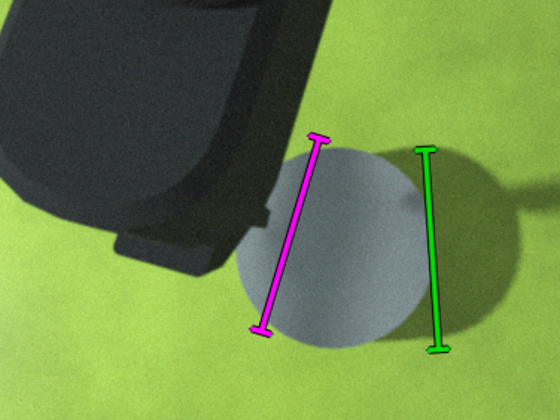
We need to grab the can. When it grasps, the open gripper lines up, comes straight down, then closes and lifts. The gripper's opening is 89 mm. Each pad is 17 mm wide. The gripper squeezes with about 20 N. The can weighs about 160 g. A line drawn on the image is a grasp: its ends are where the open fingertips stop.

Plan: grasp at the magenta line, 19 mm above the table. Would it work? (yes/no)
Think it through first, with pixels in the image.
Open fingertips: [261, 331] and [319, 138]
Way in: clear.
The fingers overlap it by 16 mm from their tips.
Width at the pads: 79 mm
Once gripped, the pads press on it about 20° from head-on.
Weight: about 160 g
Center of mass: [337, 248], 22 mm horizontally from the middle of where it's gripped
The pads can hold that.
Answer: yes
